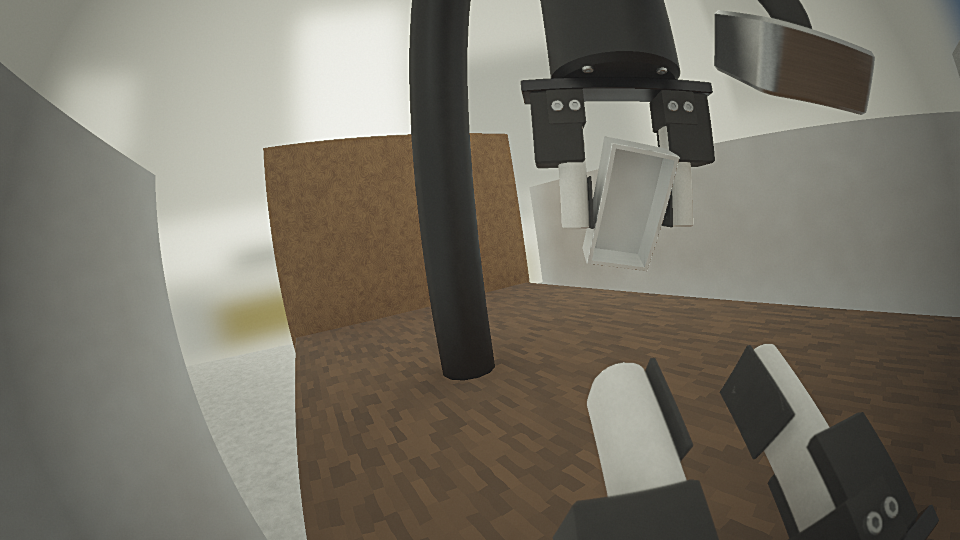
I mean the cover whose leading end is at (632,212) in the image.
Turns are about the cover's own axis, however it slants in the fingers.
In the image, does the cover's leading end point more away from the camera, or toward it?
Toward
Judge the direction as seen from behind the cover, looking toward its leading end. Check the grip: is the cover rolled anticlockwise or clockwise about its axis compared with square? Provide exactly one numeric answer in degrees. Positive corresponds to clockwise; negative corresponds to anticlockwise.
-11
